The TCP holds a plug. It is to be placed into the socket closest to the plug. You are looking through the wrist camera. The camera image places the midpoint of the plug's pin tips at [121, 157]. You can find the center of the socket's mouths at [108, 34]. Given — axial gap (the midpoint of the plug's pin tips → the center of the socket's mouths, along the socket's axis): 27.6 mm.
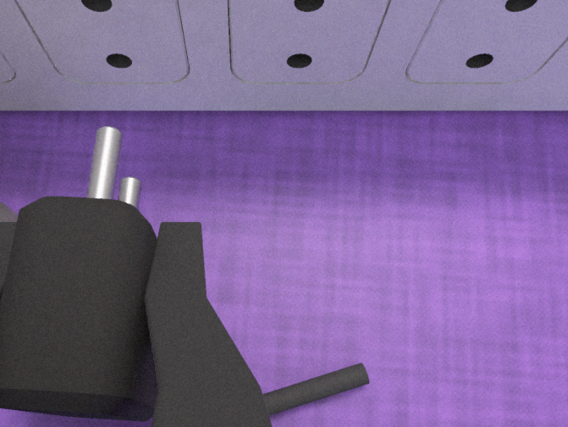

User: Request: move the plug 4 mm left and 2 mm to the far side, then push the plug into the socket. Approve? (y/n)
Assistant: No. Swing the plug's back end 4° right and 4° to the far side, pivoting on its tip. Then make that move, and push it straight in.
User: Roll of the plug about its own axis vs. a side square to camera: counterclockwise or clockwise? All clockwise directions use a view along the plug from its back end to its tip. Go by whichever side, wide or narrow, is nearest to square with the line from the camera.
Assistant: Counterclockwise
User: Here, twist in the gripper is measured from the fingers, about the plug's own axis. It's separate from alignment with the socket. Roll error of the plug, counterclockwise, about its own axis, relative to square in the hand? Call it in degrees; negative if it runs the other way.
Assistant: 0
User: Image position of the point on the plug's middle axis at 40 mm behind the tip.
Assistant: [91, 372]
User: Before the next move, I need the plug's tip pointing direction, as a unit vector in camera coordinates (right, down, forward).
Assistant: [0.06, -0.95, 0.31]
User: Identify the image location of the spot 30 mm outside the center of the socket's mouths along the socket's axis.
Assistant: [99, 172]
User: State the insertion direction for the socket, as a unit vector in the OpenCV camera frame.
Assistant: [0.00, -0.97, 0.24]
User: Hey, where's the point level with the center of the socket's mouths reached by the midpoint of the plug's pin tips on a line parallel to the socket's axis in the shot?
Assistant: [129, 29]
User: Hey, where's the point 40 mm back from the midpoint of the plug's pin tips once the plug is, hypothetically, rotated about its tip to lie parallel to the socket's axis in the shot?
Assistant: [109, 374]
